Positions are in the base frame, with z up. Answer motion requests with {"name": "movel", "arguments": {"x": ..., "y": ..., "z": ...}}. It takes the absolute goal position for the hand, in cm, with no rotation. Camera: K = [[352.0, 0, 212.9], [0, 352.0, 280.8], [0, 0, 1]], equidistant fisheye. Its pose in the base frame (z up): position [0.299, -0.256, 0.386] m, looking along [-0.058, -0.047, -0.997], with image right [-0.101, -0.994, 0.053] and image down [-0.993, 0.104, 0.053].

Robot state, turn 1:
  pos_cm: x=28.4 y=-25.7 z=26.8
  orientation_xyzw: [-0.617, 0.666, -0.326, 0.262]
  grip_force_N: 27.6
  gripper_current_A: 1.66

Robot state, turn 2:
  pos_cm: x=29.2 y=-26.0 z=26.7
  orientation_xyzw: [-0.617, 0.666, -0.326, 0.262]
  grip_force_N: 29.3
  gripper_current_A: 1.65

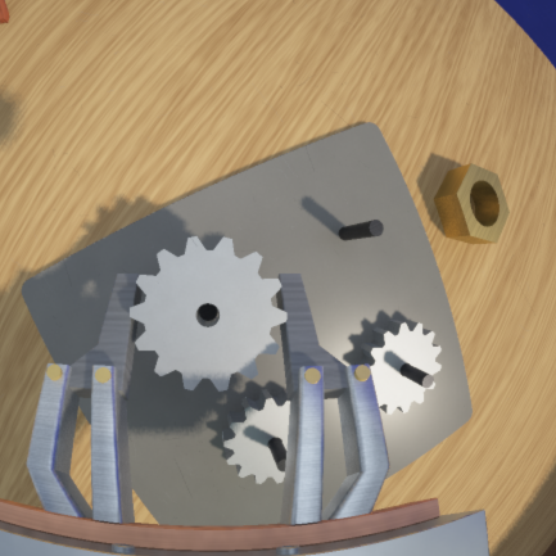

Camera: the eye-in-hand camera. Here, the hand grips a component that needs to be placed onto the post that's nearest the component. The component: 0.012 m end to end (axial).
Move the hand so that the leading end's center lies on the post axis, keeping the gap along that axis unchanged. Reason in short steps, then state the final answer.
Now at x=29.2 y=-26.0 z=26.7
Move by x=-0.1 y=0.0 z=0.0
x: 29.2 - 0.1 = 29.1
y: -26.0 + 0.0 = -26.0
z: 26.7 + 0.0 = 26.7
=> {"name": "movel", "arguments": {"x": 29.1, "y": -26.0, "z": 26.7}}
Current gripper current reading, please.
1.65 A
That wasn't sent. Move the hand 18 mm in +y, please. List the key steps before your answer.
Now at x=29.2 y=-26.0 z=26.7
Move by x=0.0 y=1.8 z=0.0
x: 29.2 + 0.0 = 29.2
y: -26.0 + 1.8 = -24.2
z: 26.7 + 0.0 = 26.7
=> {"name": "movel", "arguments": {"x": 29.2, "y": -24.2, "z": 26.7}}
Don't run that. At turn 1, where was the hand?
x=28.4 y=-25.7 z=26.8
